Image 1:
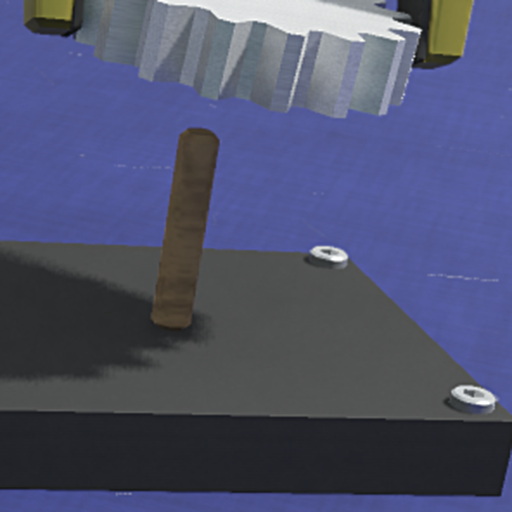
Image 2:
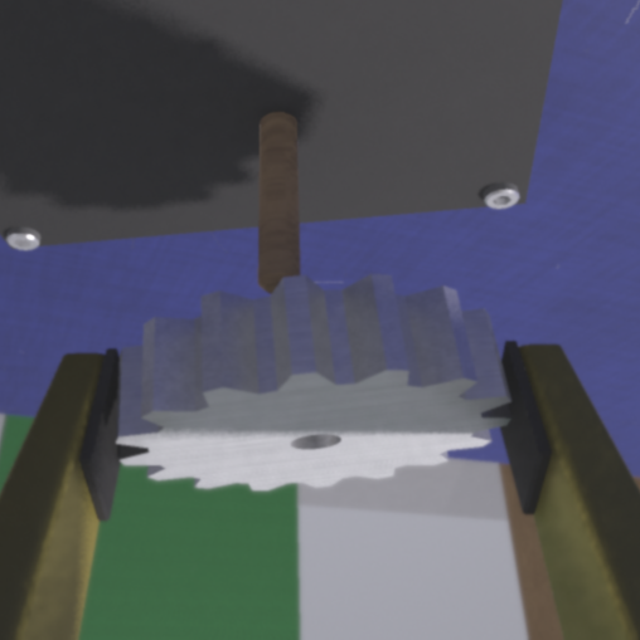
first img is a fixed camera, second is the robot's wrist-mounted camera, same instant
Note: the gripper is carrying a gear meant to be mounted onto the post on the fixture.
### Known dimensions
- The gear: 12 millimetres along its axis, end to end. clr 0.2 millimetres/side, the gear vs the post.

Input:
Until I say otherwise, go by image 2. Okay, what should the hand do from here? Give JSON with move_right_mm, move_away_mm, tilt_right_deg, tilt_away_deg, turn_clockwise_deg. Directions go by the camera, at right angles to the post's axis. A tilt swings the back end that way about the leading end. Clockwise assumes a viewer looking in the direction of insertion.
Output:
{"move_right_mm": -3.9, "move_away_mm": 0.1, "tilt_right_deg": -4, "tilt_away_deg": 0, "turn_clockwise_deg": 0}
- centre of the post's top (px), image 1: (200, 131)
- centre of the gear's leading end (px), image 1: (236, 64)
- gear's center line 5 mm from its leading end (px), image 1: (243, 32)
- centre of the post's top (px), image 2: (279, 288)
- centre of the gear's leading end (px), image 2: (307, 359)
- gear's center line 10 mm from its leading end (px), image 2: (314, 430)
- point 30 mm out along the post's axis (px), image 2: (280, 501)
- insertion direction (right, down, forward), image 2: [-0.01, -0.81, 0.59]
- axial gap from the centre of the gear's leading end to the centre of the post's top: 11.1 mm
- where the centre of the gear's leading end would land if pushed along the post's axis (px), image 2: (305, 288)
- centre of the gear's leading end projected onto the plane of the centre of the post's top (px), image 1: (224, 133)

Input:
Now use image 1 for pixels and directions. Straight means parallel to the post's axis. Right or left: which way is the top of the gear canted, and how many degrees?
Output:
Right, 4 degrees

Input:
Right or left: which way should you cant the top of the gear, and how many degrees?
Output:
Left, 4 degrees
